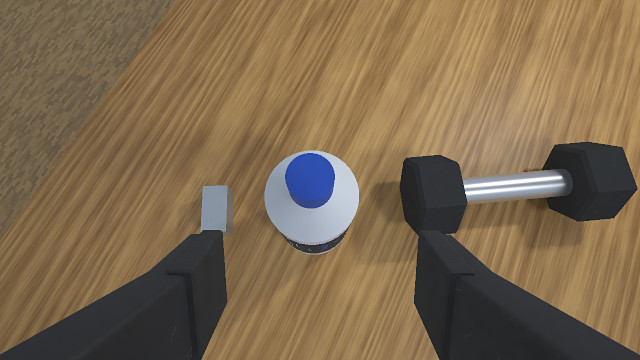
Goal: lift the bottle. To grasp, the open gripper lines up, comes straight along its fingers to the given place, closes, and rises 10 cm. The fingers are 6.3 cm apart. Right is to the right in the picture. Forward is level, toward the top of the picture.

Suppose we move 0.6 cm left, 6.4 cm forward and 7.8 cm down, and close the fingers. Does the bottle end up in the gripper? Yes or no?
Yes

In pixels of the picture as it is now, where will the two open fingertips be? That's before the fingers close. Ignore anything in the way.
(257, 163) and (363, 163)

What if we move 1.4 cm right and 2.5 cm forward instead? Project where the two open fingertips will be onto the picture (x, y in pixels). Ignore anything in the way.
(270, 193) and (449, 193)

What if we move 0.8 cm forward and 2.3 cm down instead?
(241, 249) and (399, 249)

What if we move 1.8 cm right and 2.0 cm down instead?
(286, 269) and (450, 270)

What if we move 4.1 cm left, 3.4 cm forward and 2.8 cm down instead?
(154, 189) and (299, 189)

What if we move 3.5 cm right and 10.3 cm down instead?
(326, 275) and (429, 275)

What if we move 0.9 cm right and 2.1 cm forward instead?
(256, 206) and (437, 207)
